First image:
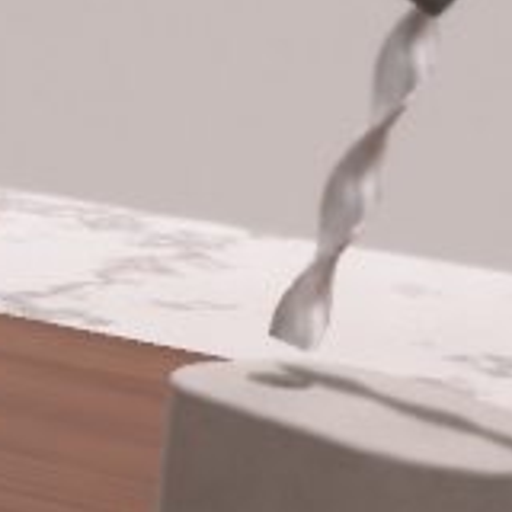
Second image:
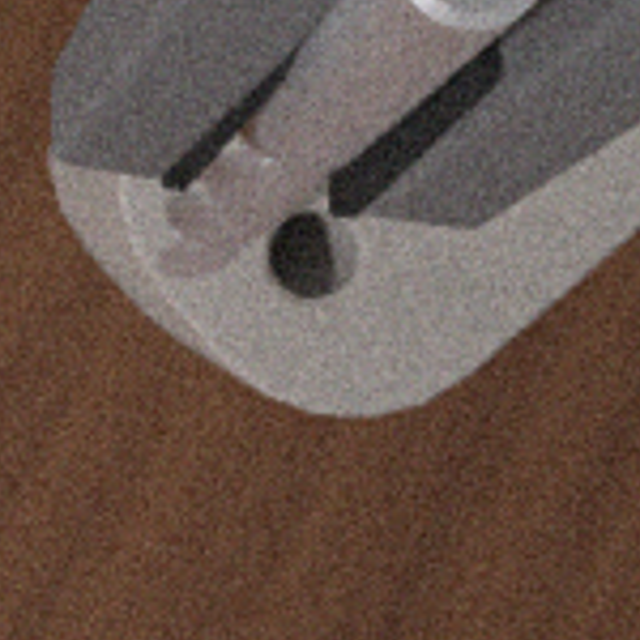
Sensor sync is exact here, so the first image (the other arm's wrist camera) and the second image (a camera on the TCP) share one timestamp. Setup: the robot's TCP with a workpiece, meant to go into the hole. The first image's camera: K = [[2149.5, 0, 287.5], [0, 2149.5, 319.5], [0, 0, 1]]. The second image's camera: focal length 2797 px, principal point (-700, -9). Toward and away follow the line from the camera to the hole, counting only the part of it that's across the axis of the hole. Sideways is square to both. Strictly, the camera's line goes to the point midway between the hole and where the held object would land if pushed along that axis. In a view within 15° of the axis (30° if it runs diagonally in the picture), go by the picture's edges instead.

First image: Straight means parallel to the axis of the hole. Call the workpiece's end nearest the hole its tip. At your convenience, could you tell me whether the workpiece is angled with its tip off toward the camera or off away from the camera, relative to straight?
Toward
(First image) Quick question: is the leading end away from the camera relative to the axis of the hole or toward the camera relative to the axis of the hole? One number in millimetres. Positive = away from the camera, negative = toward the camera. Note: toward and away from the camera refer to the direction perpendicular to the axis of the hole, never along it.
8.5
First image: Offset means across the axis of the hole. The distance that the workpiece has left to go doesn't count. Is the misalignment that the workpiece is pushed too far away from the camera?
Yes
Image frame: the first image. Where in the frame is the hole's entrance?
(280, 380)
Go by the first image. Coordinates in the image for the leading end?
(290, 344)
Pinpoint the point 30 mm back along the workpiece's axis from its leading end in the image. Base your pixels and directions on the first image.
(407, 57)
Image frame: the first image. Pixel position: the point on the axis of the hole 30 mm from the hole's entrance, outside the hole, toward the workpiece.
(321, 59)
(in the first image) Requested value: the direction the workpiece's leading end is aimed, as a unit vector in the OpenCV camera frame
[-0.37, 0.93, 0.03]
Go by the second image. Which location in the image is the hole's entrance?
(315, 255)
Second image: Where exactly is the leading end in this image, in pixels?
(189, 239)
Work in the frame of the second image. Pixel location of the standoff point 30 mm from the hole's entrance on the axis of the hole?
(492, 329)
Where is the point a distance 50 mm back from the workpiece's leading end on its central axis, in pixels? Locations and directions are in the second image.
(347, 82)
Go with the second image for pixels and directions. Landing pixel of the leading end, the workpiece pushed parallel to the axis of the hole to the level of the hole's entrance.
(181, 235)
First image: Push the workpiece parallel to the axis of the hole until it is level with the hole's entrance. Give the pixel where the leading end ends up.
(288, 364)
